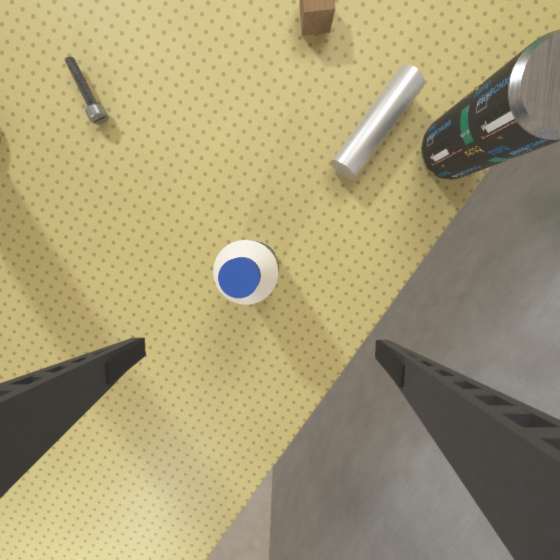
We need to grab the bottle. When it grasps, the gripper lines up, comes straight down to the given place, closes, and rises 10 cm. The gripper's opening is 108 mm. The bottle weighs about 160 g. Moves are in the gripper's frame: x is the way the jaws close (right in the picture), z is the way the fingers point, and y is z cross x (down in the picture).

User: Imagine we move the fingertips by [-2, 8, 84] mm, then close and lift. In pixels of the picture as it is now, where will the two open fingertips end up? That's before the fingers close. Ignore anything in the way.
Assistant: [197, 316] and [336, 318]

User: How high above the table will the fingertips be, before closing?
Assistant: 103 mm

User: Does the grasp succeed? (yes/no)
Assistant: no

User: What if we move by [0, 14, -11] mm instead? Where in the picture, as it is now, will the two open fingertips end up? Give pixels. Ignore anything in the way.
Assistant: [135, 385] and [382, 388]

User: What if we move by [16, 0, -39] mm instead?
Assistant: [135, 390] and [463, 393]

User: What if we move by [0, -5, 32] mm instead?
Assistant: [172, 318] and [357, 319]

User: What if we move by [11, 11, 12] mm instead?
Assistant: [179, 358] and [387, 360]
